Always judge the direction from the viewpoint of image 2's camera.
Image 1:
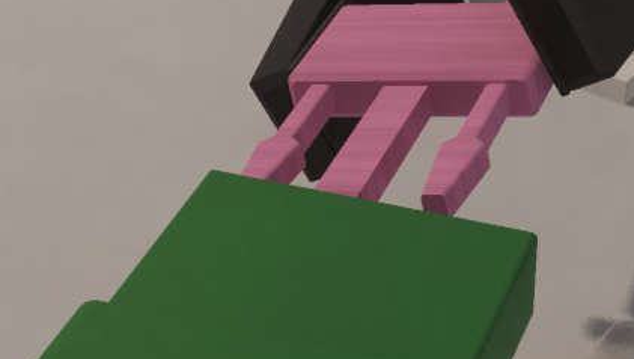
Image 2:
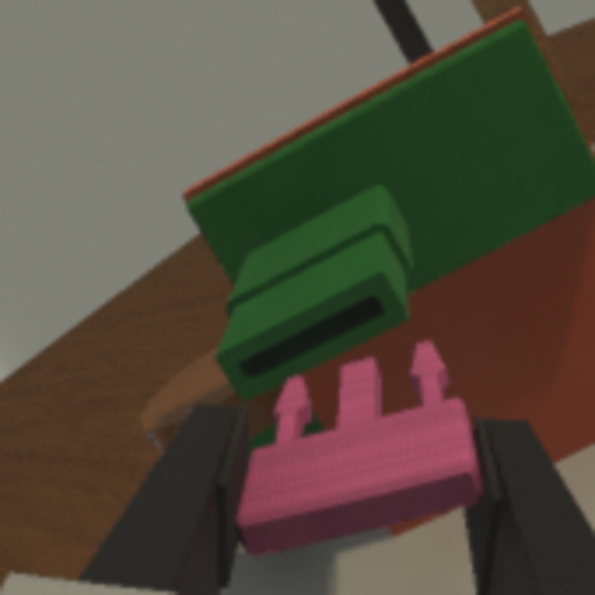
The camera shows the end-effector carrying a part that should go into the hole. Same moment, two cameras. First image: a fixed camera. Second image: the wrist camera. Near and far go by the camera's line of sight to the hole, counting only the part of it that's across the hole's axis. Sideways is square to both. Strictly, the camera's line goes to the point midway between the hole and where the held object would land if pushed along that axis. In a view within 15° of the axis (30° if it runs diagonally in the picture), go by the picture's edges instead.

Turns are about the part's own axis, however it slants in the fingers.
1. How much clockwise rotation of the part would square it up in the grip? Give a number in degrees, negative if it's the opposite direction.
20
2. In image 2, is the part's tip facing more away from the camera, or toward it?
away
